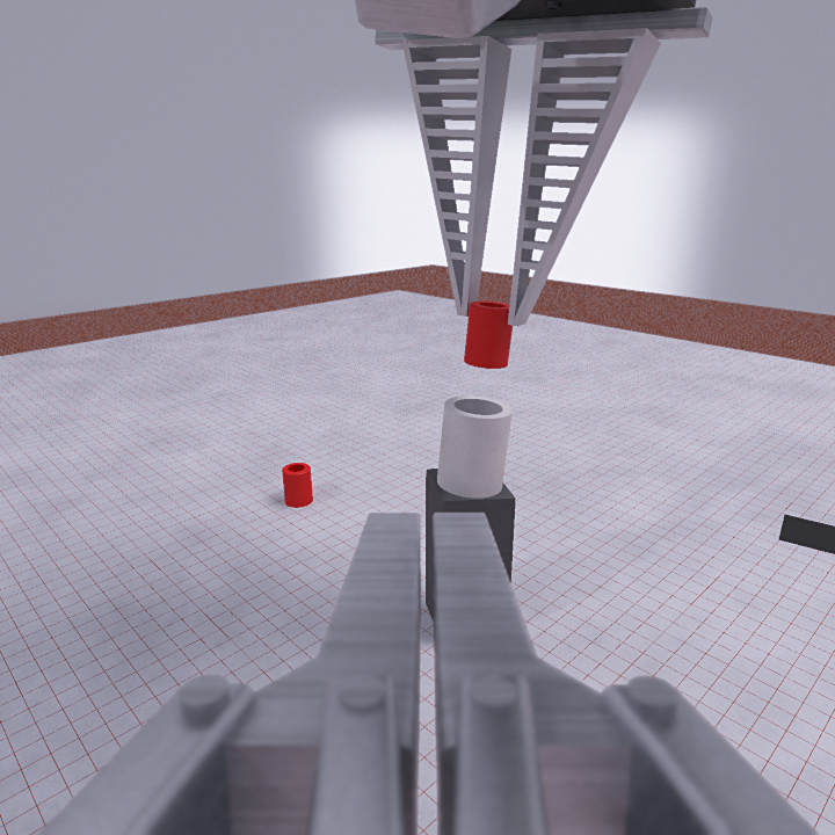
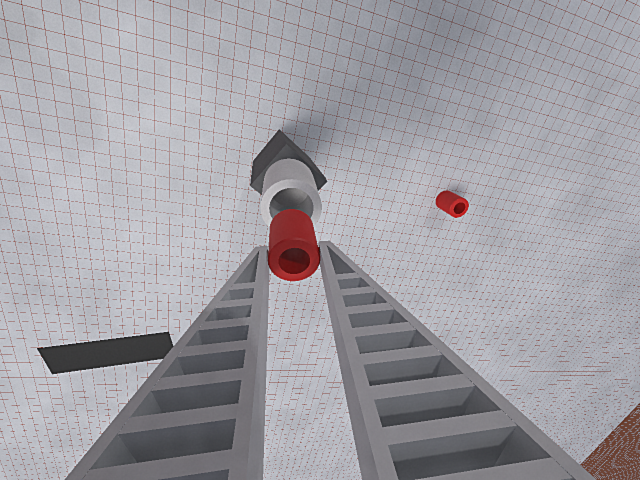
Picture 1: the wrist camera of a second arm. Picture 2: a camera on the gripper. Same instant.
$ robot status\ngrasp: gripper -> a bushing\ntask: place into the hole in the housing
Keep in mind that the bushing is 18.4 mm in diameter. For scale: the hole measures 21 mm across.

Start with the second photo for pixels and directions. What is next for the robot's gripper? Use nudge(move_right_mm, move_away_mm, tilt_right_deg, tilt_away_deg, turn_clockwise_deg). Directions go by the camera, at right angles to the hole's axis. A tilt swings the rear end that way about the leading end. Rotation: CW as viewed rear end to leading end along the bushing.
nudge(0.7, -0.7, 0, 0, 0)

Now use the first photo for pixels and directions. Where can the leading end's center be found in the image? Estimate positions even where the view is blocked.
(485, 362)

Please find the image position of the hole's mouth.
(478, 406)

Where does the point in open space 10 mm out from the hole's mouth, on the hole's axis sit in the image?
(481, 384)

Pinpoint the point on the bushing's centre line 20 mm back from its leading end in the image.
(491, 315)

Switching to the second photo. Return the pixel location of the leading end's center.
(291, 229)

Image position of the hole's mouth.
(291, 208)

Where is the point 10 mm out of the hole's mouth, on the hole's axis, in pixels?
(292, 218)

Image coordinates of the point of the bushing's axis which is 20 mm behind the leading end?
(293, 254)

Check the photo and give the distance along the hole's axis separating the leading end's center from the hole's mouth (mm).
19.3 mm

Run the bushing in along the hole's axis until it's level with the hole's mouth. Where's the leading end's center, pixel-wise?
(290, 210)

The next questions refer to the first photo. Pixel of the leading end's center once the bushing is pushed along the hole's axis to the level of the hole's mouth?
(480, 406)

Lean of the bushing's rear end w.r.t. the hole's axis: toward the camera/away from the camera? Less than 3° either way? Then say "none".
none
